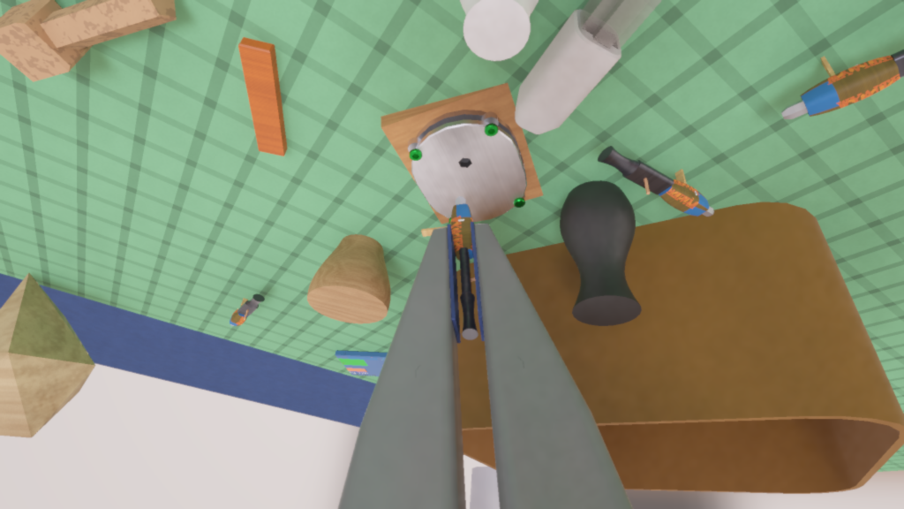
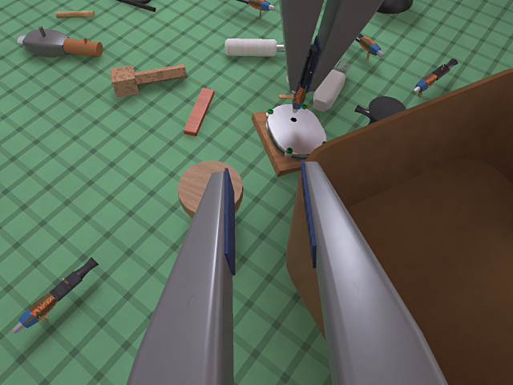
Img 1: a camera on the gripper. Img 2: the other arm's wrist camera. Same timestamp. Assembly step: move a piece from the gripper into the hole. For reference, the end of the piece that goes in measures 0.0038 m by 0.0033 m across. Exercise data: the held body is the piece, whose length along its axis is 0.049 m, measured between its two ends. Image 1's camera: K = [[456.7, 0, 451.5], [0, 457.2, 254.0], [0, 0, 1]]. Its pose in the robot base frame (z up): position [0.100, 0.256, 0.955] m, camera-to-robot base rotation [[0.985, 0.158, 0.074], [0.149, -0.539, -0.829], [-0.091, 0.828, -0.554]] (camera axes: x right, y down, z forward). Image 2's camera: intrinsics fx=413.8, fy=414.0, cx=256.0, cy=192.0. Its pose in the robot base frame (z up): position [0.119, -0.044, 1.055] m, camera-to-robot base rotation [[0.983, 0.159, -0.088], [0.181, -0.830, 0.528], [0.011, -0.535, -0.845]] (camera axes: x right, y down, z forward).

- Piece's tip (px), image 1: [460, 198]
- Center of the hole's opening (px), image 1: [465, 162]
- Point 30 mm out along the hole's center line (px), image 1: [471, 233]
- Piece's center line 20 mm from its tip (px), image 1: [463, 247]
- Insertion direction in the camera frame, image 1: [-0.04, -0.80, 0.60]
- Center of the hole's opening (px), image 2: [293, 119]
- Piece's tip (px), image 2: [294, 112]
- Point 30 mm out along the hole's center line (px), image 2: [304, 84]
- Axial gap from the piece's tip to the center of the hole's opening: 11 mm
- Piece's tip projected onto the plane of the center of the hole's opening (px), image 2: [290, 124]
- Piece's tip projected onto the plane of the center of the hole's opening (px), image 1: [458, 173]

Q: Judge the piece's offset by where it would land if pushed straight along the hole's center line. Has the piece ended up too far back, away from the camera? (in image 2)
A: No

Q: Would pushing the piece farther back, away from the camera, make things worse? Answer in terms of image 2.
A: No

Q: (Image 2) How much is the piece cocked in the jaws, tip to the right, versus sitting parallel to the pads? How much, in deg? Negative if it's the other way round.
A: 0

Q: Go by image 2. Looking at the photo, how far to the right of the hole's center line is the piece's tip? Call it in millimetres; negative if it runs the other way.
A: -1

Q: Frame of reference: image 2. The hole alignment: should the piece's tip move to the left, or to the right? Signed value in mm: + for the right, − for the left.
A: +1

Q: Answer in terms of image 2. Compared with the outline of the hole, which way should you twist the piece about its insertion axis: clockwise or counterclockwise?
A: Twist it counterclockwise.
